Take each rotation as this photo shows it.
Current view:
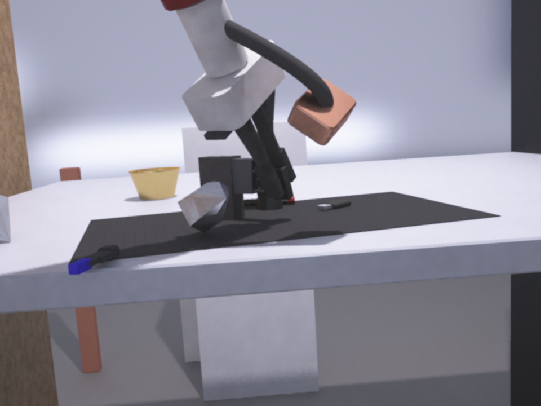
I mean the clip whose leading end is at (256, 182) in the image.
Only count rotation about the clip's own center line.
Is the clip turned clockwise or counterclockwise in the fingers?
Clockwise

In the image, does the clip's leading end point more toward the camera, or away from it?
Away

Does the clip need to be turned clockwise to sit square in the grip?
No
